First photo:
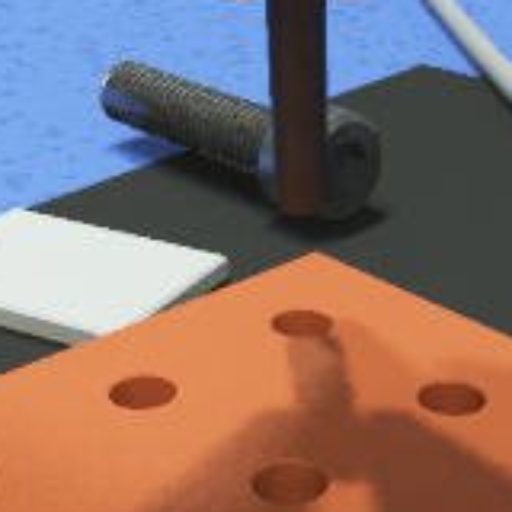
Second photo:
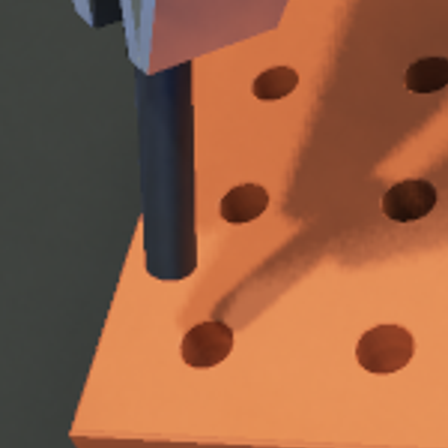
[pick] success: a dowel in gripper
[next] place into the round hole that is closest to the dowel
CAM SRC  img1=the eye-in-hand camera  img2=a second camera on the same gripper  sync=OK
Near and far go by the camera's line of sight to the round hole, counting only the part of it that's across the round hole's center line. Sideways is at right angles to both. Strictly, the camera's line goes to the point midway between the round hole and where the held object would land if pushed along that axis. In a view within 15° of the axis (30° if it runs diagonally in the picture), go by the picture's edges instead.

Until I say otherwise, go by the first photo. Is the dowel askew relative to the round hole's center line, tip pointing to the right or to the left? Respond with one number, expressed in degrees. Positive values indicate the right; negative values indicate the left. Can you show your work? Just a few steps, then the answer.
Tip at [301, 200]
20 mm back along its center line: [297, 48]
If it were straight, that would be at [301, 20]
The difference has a component of 4.4 px to the left
At about 9.84 px/mm, that's 4.4 / 9.84 = 0.4 mm
Its tail end leans asin(0.4 / 20) = 1° that way, so its tip points to the right
Final answer: 1

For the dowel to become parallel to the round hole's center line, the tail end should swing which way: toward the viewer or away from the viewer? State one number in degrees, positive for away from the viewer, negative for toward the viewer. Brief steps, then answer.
If it were straight, the dowel would be seen about 68° from end-on
It's seen about 49° from end-on
Its tail end leans 68 - 49 = 19° toward the viewer, so its tip points away from the viewer
Final answer: 19
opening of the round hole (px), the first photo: [302, 322]
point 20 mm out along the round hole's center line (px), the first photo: [301, 151]
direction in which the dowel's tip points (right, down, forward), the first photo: [0.03, 0.83, 0.56]
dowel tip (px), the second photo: [171, 266]
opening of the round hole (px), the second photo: [206, 343]
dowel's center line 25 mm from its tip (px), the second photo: [164, 82]
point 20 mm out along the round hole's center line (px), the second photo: [152, 238]
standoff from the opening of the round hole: 14.6 mm
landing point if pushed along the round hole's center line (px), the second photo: [208, 341]
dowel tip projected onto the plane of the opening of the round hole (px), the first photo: [302, 323]
